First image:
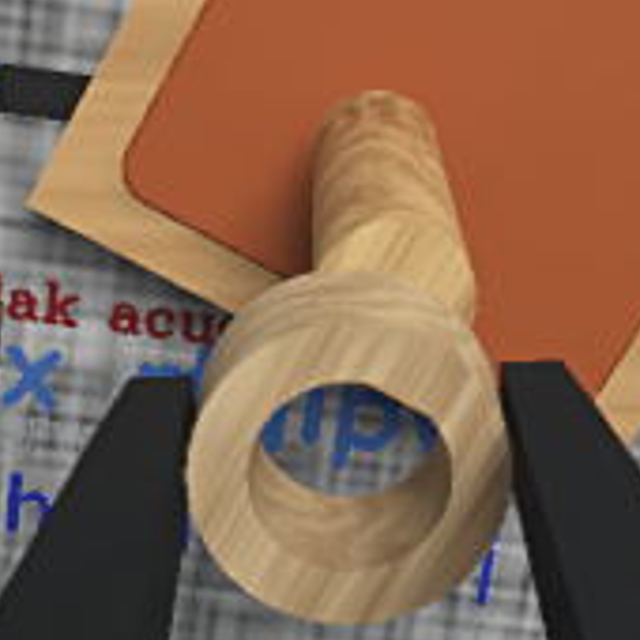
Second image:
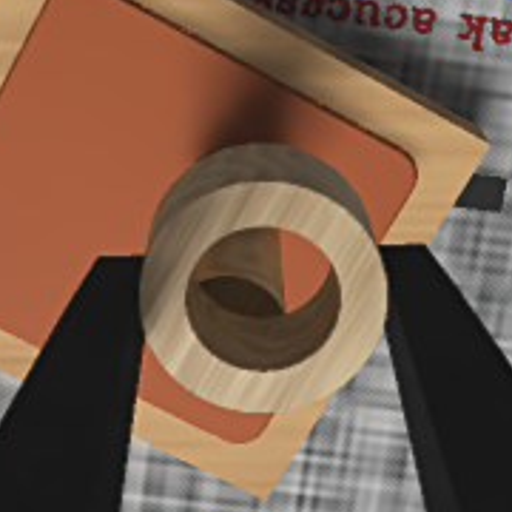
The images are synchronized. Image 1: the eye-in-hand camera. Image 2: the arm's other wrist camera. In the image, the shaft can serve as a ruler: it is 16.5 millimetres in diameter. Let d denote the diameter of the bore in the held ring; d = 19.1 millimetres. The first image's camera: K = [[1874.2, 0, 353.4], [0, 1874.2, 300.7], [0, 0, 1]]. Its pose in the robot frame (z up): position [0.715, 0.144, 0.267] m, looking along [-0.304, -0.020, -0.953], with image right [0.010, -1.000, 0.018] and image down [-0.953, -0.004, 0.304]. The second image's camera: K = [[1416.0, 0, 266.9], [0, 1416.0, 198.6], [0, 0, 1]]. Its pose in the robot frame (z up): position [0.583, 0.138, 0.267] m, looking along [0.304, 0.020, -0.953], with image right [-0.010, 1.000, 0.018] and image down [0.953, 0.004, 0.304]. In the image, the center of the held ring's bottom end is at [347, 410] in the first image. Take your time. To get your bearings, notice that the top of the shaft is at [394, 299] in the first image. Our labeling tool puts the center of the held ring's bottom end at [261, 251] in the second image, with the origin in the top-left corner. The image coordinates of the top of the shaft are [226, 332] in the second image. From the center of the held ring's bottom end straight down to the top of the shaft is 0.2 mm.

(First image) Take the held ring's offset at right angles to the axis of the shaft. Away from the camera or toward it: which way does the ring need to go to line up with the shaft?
toward

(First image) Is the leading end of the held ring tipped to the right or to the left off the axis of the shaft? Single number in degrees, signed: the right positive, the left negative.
0.2

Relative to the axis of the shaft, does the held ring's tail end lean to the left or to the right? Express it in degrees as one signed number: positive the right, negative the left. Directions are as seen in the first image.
-0.2
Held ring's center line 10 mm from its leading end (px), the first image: [348, 447]
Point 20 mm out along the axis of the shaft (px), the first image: [402, 367]
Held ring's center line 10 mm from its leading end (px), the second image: [262, 278]
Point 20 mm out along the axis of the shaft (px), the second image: [225, 396]
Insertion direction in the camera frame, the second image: [-0.02, -0.30, 0.95]
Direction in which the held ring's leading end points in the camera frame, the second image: [-0.02, -0.30, 0.95]
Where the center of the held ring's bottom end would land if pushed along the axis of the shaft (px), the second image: [261, 251]
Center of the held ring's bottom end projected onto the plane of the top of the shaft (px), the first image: [347, 409]

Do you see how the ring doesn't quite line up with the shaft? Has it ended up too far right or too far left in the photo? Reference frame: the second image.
It's ended up too far right.

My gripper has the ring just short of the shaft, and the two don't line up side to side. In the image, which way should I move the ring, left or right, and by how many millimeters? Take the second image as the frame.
Left, 4.7 mm
